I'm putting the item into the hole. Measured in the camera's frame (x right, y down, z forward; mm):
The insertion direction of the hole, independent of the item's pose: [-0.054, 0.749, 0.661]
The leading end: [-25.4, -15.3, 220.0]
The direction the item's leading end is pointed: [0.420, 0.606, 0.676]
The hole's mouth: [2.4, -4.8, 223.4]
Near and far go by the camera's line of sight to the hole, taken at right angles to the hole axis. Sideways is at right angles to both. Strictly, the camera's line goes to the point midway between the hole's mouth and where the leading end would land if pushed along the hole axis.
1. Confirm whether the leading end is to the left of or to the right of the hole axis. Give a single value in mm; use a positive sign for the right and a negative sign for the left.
-28
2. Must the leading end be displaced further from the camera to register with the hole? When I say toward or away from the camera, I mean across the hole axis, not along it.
no
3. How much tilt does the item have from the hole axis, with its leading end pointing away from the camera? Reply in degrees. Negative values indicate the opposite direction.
+6.2
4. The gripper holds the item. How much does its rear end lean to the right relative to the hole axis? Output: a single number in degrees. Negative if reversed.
-28.0
